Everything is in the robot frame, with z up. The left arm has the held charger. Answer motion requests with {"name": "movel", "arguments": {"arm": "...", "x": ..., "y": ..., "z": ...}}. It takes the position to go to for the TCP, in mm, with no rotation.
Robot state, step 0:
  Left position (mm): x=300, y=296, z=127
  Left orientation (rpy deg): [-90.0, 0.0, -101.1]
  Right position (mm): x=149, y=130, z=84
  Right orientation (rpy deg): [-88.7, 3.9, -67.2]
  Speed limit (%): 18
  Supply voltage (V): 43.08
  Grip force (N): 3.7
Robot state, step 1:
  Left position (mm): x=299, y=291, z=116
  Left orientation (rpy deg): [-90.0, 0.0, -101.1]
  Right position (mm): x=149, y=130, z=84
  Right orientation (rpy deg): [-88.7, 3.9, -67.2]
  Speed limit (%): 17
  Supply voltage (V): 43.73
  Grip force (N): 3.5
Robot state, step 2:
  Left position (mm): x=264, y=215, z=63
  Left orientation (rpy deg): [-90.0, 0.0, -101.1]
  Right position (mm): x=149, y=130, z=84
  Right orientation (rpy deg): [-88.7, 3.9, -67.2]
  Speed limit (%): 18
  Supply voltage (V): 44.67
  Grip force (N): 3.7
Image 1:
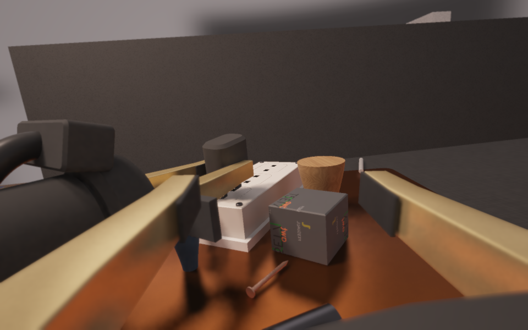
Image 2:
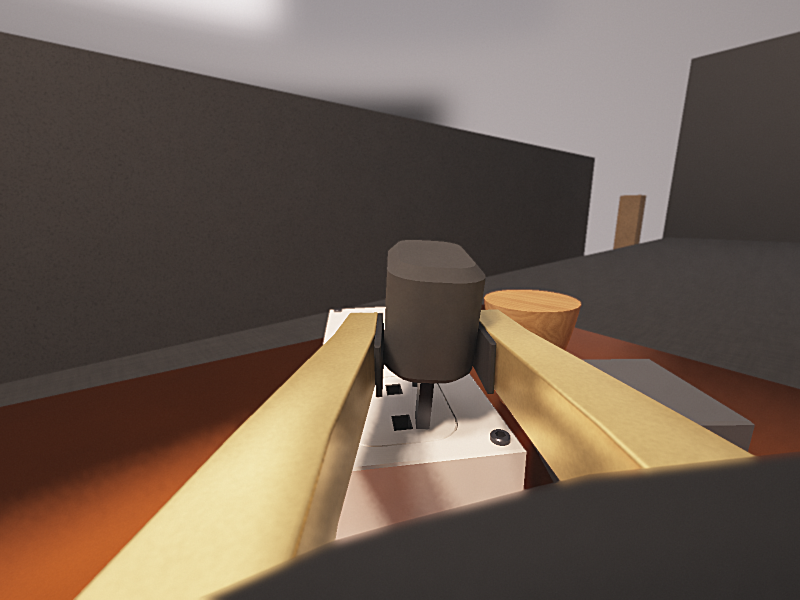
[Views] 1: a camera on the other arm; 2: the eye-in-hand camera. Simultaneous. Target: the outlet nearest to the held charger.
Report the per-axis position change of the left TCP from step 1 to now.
x=-35, y=-76, z=-53

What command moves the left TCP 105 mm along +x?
{"name": "movel", "arguments": {"arm": "left", "x": 369, "y": 215, "z": 63}}

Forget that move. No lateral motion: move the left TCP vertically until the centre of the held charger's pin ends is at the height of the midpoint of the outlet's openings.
{"name": "movel", "arguments": {"arm": "left", "x": 264, "y": 215, "z": 60}}
